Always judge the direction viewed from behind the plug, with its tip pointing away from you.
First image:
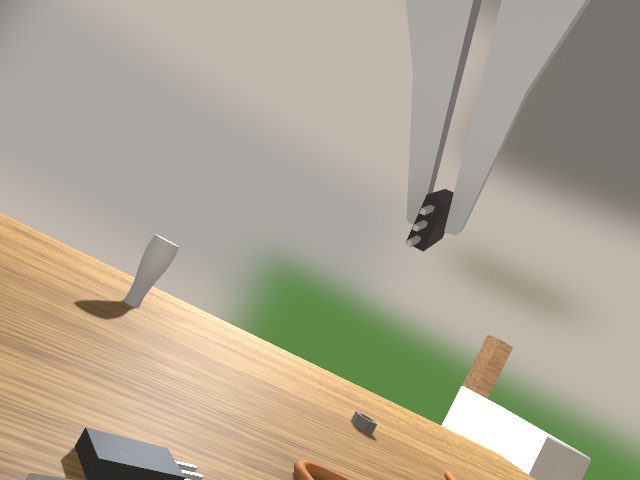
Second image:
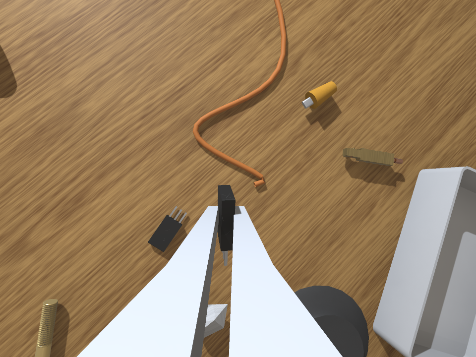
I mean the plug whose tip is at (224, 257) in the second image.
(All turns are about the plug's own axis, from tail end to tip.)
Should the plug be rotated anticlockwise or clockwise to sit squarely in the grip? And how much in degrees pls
Clockwise, 10°
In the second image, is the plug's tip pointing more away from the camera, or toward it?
Away
